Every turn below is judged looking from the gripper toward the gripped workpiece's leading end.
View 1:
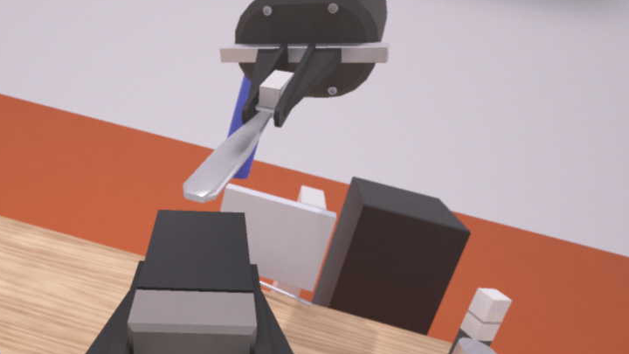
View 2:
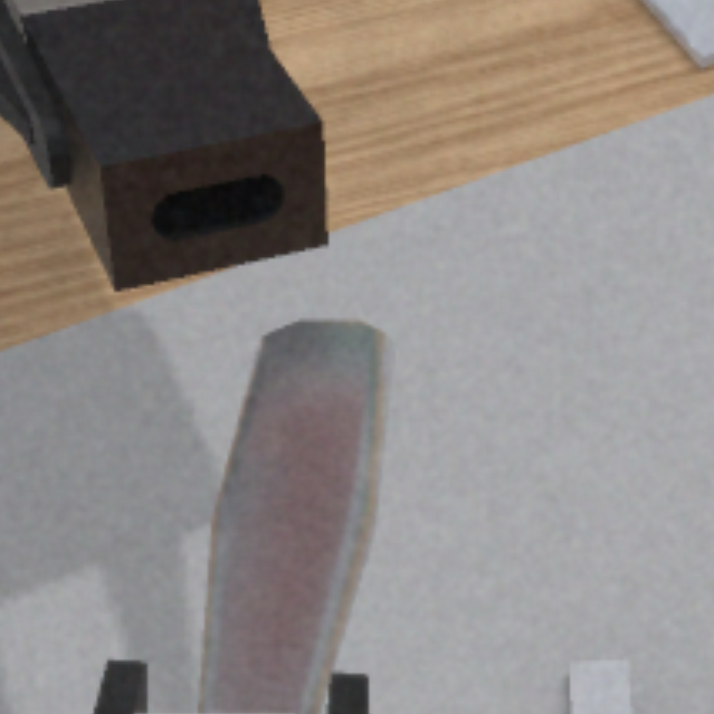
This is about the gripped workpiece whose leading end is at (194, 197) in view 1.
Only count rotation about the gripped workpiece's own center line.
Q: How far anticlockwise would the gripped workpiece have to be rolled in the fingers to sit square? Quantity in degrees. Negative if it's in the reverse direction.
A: -7
